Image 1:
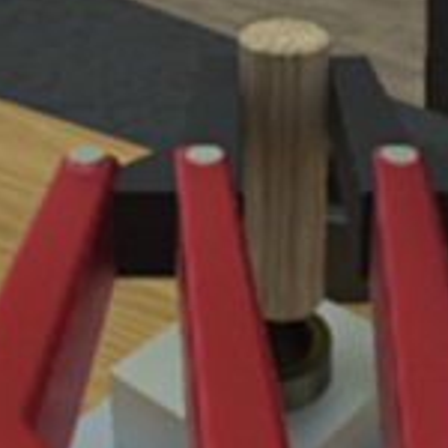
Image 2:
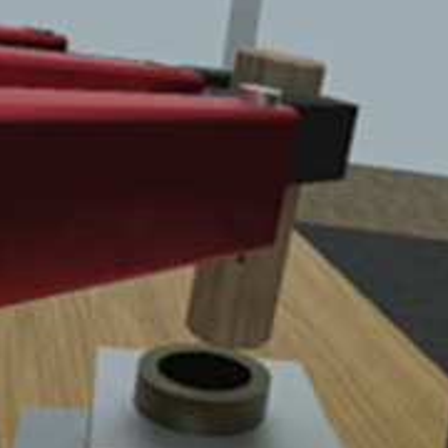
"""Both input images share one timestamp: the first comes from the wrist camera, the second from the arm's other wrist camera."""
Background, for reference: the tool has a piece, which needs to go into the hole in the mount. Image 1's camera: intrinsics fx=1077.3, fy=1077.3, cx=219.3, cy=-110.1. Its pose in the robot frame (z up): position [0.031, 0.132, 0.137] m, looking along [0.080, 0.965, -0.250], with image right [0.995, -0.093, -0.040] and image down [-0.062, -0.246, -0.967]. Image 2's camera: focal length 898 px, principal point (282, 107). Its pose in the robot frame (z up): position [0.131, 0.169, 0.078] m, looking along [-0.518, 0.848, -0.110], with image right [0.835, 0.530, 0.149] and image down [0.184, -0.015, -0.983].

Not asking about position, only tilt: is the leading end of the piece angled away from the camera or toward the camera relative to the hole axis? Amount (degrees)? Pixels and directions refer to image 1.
Toward, 2°
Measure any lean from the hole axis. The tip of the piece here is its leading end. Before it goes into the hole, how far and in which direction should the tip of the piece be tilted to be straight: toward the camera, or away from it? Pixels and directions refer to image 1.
2° away from the camera
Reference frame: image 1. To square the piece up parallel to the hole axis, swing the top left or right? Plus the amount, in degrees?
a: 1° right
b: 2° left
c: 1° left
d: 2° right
b
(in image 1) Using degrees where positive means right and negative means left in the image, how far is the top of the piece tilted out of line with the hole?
2°
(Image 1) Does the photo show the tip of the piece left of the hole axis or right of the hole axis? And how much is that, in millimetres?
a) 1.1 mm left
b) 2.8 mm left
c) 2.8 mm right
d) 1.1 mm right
c
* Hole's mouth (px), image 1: (265, 338)
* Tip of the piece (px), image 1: (280, 297)
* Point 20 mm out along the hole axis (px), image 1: (262, 235)
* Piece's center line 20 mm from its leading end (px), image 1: (281, 190)
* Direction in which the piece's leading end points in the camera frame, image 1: [0.00, 0.97, 0.22]
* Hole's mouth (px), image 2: (205, 370)
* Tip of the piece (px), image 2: (226, 333)
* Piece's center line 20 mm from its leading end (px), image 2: (249, 219)
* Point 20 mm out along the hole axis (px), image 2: (221, 256)
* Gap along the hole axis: 7.4 mm
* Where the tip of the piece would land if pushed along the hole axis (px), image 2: (220, 374)
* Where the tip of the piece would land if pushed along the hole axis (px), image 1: (281, 334)
